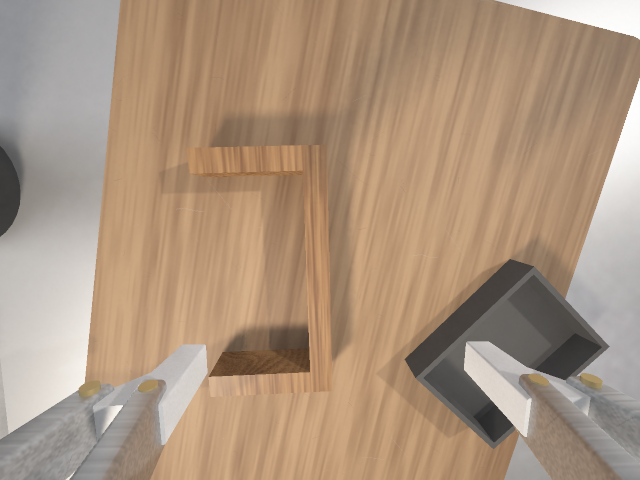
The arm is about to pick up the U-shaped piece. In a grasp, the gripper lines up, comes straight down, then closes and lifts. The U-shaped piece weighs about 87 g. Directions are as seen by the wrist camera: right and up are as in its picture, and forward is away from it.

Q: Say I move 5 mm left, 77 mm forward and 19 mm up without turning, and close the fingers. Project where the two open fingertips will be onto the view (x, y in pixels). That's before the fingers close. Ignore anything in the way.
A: (246, 277) and (395, 277)

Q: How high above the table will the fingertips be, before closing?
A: 35 mm

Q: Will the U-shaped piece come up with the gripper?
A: No

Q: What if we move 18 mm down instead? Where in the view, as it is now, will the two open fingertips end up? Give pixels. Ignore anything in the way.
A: (206, 409) and (464, 405)

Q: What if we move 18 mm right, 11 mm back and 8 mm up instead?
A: (249, 347) and (536, 344)

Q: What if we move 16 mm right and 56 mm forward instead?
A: (274, 317) and (441, 315)

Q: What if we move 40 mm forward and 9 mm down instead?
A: (238, 343) and (425, 341)

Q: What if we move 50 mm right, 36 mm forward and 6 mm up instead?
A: (337, 317) and (528, 315)

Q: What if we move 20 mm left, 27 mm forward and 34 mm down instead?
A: (185, 409) and (392, 405)

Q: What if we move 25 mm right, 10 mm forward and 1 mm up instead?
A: (279, 347) and (513, 344)
